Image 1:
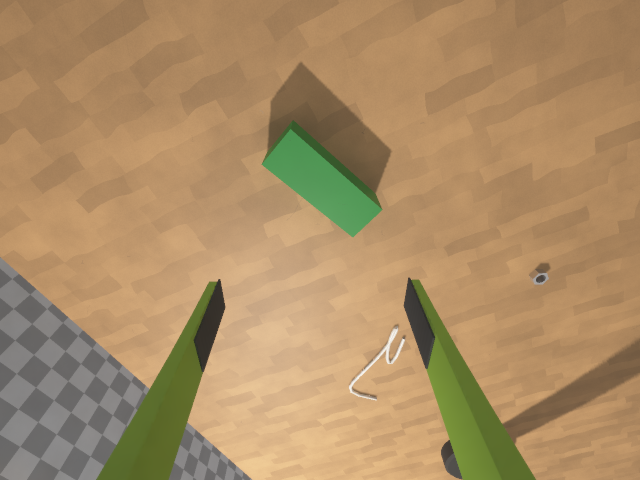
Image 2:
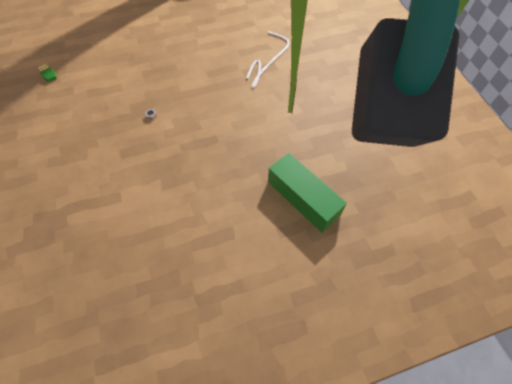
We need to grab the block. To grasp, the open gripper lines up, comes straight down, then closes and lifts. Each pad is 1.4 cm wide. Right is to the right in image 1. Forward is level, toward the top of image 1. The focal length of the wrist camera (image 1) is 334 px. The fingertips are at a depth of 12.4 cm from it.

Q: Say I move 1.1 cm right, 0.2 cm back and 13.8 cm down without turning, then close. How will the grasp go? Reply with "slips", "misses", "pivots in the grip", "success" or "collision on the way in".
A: collision on the way in

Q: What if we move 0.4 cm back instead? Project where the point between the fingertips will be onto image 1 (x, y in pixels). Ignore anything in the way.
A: [314, 301]

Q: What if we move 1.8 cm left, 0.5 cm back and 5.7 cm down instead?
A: [280, 232]

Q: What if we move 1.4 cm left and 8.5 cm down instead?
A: [290, 201]

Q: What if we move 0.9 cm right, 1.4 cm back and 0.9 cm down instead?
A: [335, 306]

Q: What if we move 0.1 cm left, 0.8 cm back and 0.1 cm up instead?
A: [311, 310]

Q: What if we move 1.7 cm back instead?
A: [315, 326]

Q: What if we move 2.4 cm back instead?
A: [315, 339]

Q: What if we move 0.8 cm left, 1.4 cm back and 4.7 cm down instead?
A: [299, 256]
